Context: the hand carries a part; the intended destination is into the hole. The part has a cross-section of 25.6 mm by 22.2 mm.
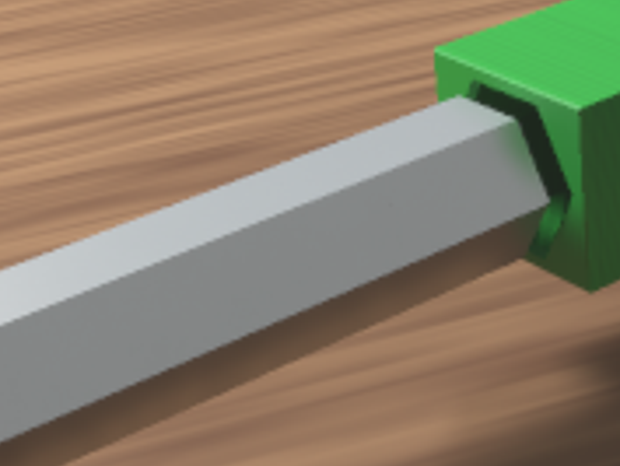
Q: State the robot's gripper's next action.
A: It's lined up and straight, so push it straight in.
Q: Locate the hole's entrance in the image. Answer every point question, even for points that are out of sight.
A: (508, 169)
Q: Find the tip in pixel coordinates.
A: (497, 174)
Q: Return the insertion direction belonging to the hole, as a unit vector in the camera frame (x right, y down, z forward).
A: [0.77, -0.31, 0.55]
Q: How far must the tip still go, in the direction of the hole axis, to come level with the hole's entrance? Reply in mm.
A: 2.1 mm
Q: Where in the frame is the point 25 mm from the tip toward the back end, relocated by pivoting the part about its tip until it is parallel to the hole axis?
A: (361, 230)
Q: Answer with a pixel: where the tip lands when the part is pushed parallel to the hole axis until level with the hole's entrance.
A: (508, 169)
